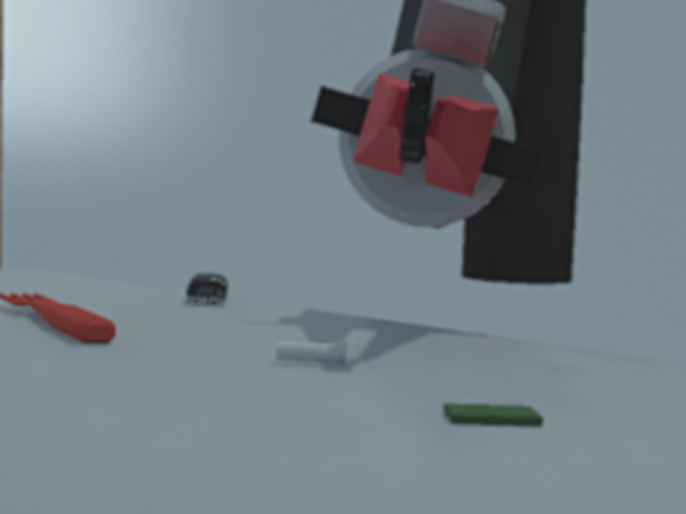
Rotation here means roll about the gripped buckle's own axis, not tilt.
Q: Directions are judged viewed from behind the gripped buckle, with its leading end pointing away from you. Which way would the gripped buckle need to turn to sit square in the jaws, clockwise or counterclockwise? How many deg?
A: Counterclockwise, 8°

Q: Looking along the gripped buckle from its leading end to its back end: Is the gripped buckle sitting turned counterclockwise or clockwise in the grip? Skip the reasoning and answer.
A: Counterclockwise
